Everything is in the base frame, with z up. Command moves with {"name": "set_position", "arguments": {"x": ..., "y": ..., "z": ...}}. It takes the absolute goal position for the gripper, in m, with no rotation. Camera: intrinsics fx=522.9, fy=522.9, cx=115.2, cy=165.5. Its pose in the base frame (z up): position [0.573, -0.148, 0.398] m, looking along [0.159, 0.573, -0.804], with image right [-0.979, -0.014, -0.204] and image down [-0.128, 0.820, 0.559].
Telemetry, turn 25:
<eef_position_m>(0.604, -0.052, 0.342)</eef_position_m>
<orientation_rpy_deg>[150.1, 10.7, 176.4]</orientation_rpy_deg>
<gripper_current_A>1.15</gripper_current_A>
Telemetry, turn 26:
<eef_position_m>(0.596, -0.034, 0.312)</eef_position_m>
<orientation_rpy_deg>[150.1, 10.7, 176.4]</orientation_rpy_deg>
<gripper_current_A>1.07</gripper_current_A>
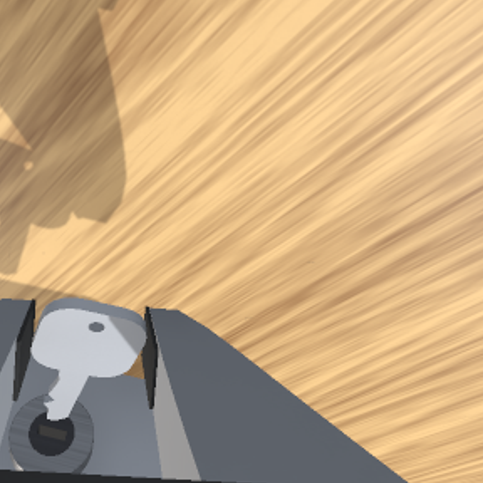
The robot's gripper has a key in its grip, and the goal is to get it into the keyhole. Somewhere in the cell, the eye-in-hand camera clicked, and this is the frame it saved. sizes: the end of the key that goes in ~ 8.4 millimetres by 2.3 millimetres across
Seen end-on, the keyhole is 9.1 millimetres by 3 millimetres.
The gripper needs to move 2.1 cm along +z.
{"name": "set_position", "arguments": {"x": 0.596, "y": -0.034, "z": 0.333}}
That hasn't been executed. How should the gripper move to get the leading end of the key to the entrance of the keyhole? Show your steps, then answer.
Now at (0.596, -0.034, 0.312)
Move by (0.001, 0.011, -0.001)
x: 0.596 + 0.001 = 0.597
y: -0.034 + 0.011 = -0.023
z: 0.312 - 0.001 = 0.311
=> {"name": "set_position", "arguments": {"x": 0.597, "y": -0.023, "z": 0.311}}
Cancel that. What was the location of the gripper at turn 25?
(0.604, -0.052, 0.342)
